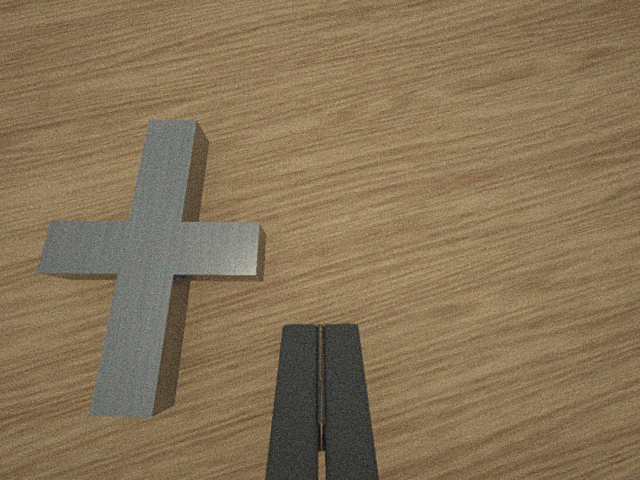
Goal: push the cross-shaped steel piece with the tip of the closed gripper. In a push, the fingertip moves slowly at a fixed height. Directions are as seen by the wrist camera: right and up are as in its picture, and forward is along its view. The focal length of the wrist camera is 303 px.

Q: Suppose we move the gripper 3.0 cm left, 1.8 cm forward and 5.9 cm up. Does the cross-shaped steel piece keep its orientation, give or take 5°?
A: No.

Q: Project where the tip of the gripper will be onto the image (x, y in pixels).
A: (252, 194)

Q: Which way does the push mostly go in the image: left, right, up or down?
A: up

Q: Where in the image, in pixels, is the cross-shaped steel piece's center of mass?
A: (160, 252)

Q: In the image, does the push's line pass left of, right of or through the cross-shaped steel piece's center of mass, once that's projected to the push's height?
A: Right of it
